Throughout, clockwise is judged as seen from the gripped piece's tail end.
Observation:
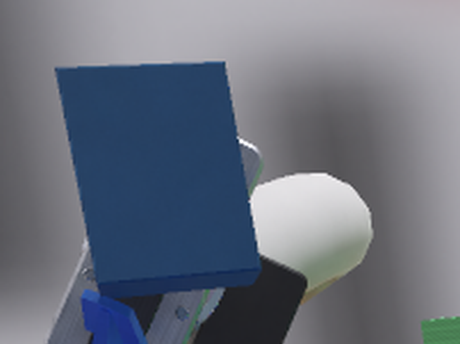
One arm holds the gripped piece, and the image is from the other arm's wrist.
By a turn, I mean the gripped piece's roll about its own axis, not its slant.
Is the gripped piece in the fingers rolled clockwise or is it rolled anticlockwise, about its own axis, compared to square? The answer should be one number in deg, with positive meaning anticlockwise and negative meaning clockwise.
-32
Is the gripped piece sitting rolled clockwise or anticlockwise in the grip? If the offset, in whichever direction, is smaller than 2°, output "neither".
clockwise
